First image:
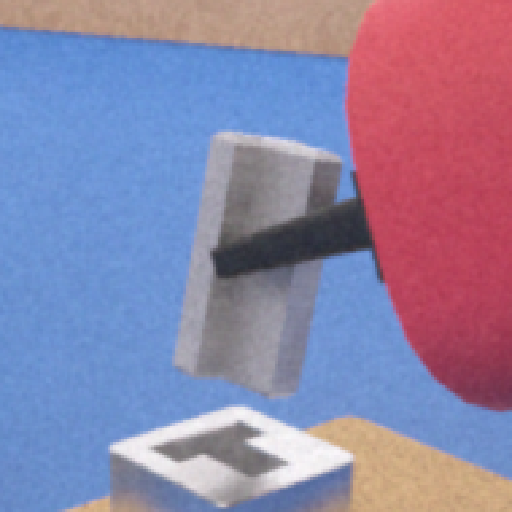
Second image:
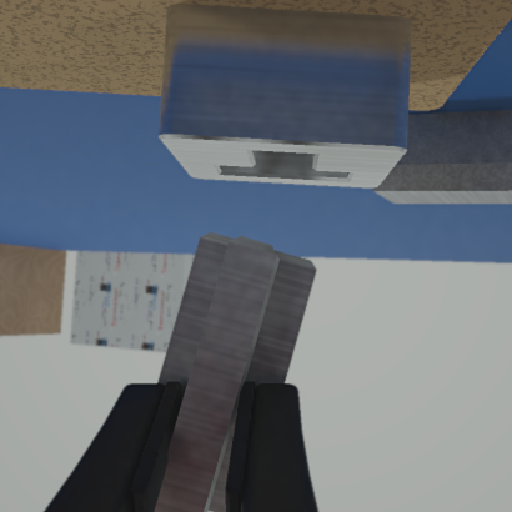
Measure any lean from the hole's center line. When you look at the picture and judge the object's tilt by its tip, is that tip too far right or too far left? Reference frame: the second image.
The tip is too far right.

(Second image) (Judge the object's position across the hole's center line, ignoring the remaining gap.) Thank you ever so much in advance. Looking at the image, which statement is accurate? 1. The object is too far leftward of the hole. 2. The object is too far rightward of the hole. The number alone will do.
1
